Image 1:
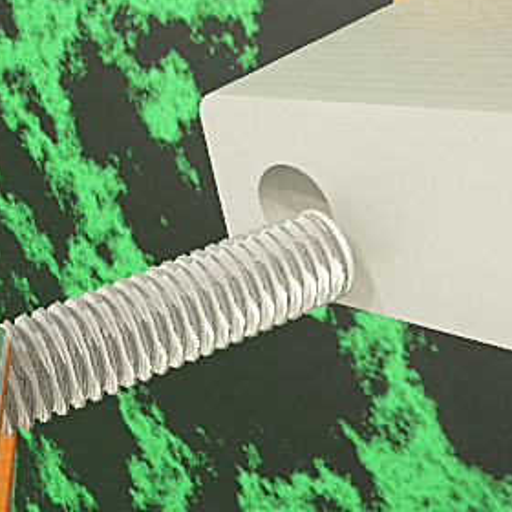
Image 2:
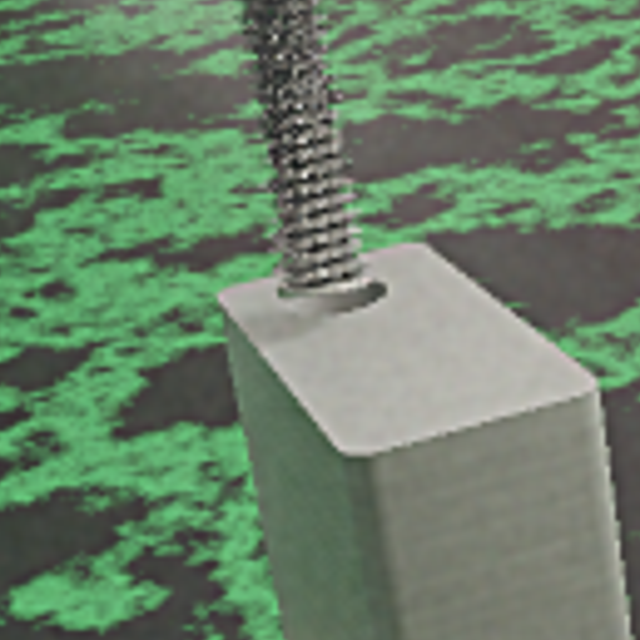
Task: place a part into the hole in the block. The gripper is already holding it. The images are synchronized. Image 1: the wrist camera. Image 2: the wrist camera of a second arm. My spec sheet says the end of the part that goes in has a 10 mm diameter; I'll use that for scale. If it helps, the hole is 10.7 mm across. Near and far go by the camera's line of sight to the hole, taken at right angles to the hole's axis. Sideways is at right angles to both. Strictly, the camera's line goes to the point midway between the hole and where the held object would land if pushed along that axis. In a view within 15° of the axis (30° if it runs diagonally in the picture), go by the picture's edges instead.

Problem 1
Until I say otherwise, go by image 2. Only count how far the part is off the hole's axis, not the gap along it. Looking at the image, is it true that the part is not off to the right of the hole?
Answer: Yes
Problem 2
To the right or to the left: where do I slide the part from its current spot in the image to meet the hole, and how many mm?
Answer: To the right, 1 mm
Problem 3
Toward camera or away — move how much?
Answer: 7 mm away from the camera.
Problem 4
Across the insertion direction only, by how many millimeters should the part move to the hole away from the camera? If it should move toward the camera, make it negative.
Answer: +7 mm
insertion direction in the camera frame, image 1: [0.75, -0.33, 0.58]
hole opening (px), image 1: [294, 208]
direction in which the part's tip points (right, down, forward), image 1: [0.89, -0.24, 0.40]
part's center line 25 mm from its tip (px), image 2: [286, 46]
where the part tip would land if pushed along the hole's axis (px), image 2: [329, 320]
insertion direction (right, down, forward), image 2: [0.15, 0.94, 0.31]
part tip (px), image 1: [326, 252]
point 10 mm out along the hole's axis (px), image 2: [321, 207]
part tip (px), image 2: [324, 291]
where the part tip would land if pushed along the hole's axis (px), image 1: [345, 239]
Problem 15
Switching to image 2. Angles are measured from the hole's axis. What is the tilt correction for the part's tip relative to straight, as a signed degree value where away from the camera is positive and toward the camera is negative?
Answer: +14°
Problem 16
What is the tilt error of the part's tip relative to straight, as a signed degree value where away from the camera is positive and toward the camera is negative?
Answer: -14°
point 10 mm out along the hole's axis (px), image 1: [234, 247]
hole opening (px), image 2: [337, 296]
